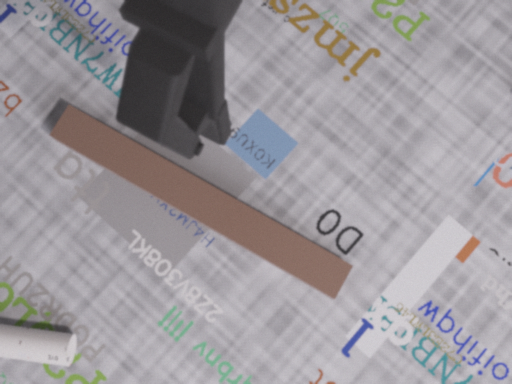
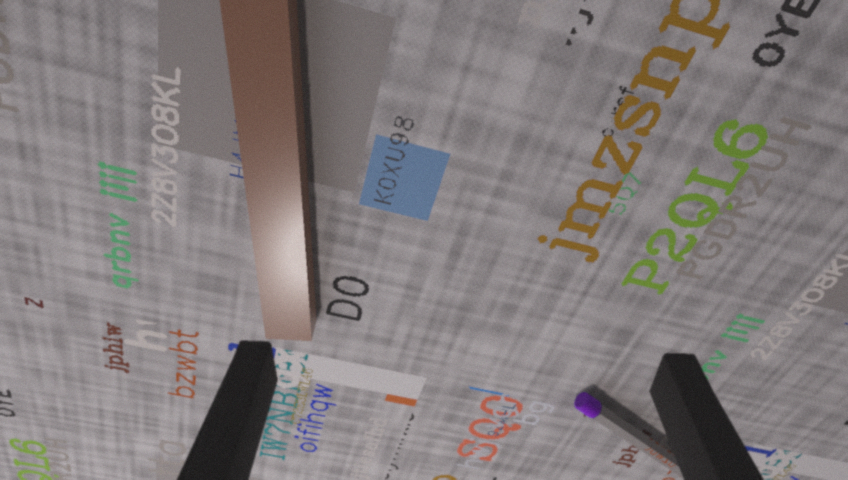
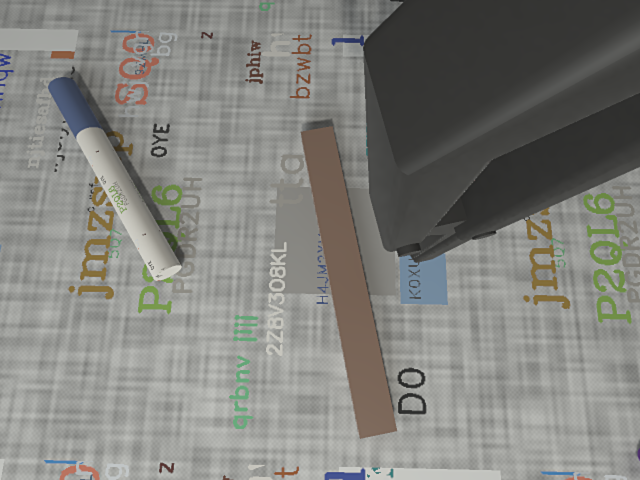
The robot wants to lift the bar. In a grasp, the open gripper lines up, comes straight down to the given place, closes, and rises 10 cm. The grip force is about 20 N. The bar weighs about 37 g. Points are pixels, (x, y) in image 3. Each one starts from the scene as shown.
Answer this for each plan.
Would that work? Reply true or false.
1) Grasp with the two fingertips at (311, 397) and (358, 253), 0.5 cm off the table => false
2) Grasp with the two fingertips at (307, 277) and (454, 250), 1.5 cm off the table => false
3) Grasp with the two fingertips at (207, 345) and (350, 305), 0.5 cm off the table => false
